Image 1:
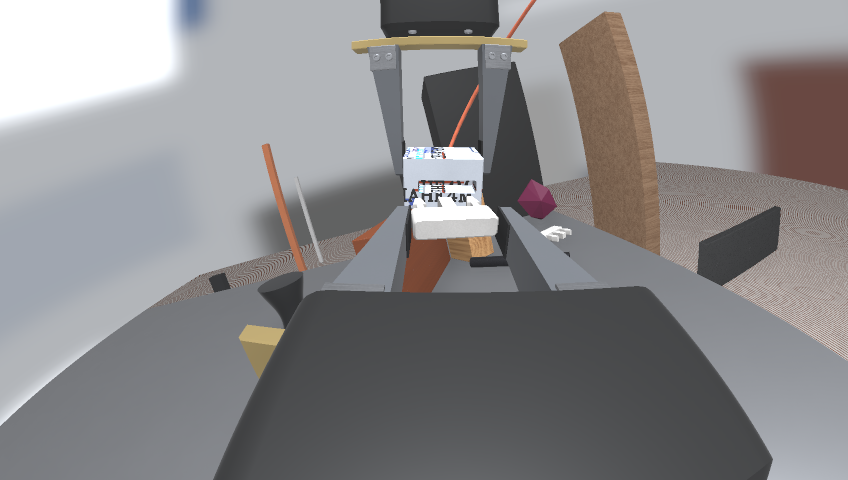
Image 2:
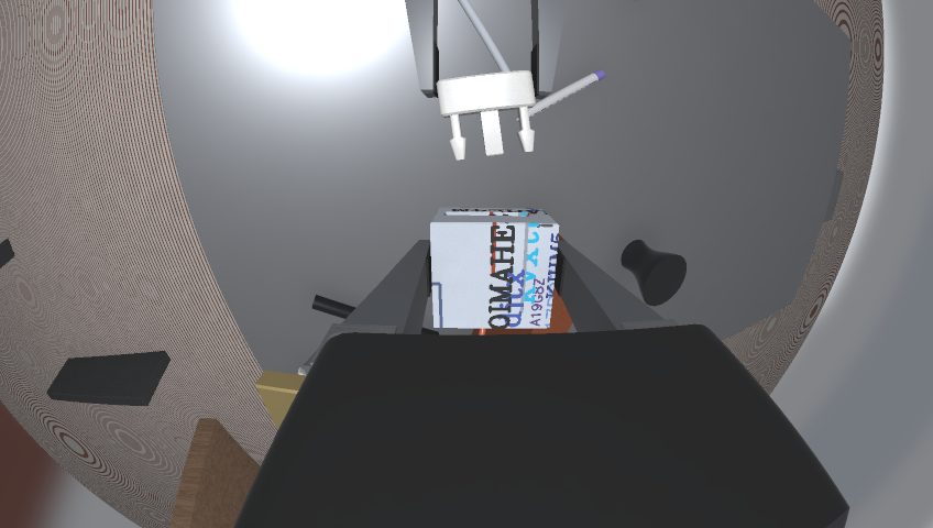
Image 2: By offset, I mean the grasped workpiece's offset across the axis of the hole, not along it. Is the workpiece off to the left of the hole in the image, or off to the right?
It's off to the right.
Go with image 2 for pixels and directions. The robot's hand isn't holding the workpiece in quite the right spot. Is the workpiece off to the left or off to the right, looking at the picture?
It's off to the right.
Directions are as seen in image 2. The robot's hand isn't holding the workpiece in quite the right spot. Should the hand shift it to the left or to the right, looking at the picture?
It should shift it to the left.
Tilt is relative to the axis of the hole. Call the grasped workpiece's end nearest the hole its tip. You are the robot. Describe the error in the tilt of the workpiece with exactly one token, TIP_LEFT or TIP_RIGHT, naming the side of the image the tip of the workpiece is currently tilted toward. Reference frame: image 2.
TIP_RIGHT
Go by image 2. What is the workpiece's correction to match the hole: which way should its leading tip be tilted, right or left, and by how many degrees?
Left, 8 degrees
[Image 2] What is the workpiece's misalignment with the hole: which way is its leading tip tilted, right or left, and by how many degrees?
Right, 8 degrees
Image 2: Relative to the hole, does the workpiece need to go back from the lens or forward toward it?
Forward toward the lens, 2.7 mm.
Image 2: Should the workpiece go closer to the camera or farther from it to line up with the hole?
Closer
